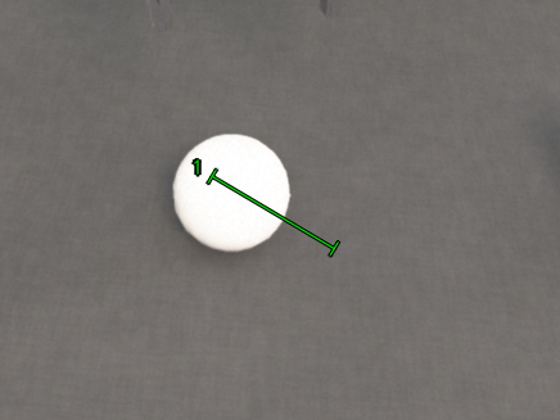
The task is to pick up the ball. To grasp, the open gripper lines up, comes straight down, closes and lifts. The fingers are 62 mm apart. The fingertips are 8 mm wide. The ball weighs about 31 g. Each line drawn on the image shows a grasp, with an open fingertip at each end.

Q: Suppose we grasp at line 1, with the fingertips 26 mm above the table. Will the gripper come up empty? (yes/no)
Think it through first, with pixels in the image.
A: Open fingertips: (212, 176) and (334, 248)
Way in: a finger hits the ball at (213, 141).
Answer: yes
